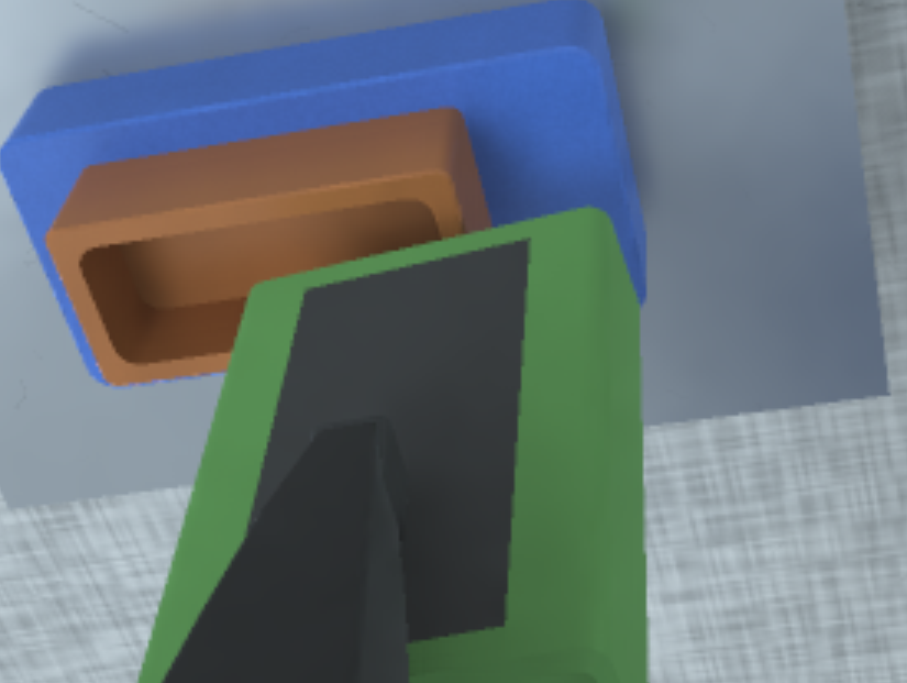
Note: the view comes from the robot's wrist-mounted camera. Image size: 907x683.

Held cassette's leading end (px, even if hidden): [444, 295]
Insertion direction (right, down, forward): [0.06, -0.54, 0.84]
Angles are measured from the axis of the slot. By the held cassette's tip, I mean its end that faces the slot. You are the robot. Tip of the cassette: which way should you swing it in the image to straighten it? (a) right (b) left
a
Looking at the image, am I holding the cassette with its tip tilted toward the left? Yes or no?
Yes
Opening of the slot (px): [269, 284]
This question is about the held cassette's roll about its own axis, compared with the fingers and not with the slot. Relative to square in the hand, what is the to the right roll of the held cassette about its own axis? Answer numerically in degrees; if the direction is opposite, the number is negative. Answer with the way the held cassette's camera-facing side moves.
-5
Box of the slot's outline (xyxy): [72, 195, 463, 367]
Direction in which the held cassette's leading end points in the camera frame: [0.04, -0.59, 0.81]
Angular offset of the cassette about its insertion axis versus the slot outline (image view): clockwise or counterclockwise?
counterclockwise
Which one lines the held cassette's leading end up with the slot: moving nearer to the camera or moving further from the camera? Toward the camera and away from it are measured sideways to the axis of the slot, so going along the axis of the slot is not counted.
Further
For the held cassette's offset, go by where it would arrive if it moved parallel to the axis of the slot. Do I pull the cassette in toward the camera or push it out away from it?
Push it out away from the camera, 9 mm.
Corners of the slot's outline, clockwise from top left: [72, 250], [428, 195], [463, 318], [121, 367]
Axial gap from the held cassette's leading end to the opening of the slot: 6 mm
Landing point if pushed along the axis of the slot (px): [448, 268]
